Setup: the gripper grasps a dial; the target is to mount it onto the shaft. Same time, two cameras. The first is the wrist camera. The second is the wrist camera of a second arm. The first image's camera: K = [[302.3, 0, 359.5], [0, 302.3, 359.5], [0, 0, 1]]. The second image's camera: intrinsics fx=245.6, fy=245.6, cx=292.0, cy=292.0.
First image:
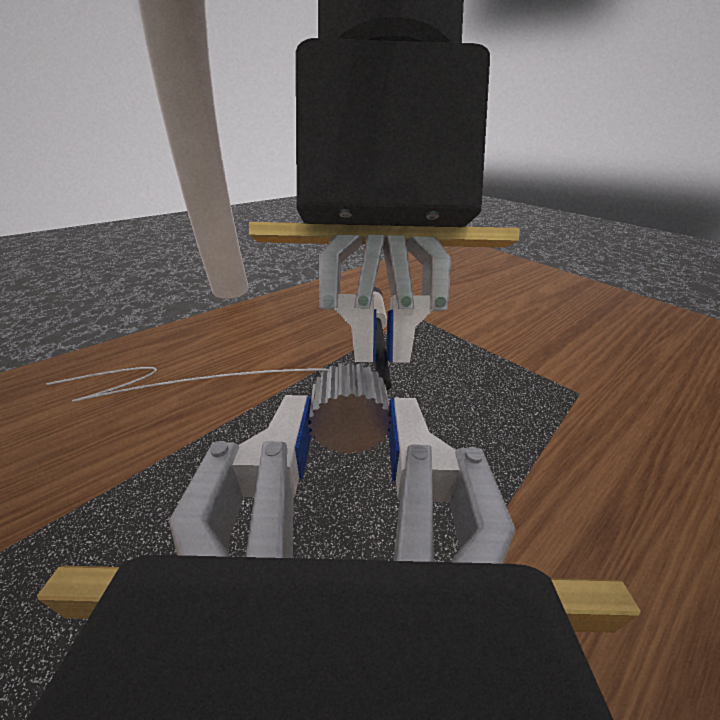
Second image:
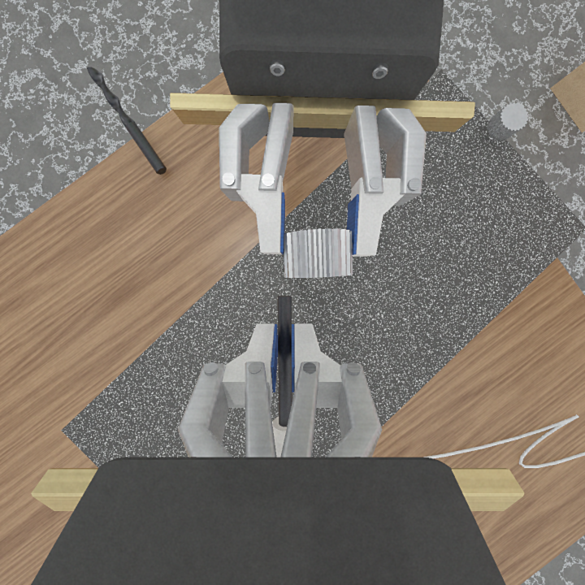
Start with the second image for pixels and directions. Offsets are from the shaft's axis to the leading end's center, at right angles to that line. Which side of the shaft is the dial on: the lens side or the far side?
the lens side

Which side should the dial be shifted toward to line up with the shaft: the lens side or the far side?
the far side

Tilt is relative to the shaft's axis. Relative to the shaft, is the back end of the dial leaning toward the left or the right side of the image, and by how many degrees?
Toward the left side, 2 degrees

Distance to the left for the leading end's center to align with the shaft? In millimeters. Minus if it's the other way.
14.8

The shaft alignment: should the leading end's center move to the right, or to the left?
left
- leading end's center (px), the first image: [349, 393]
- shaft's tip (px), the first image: [384, 385]
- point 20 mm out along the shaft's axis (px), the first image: [388, 419]
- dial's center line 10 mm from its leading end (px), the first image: [349, 410]
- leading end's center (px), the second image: [318, 275]
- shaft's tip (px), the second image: [284, 296]
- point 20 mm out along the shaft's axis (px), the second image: [284, 251]
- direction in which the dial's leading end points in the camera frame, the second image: [0.04, 0.99, 0.11]
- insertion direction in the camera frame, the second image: [0.00, 0.99, 0.11]
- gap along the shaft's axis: 9.3 mm
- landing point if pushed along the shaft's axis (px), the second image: [317, 297]
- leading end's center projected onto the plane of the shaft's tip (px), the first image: [349, 378]

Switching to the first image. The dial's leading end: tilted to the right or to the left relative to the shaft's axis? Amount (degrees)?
2° left
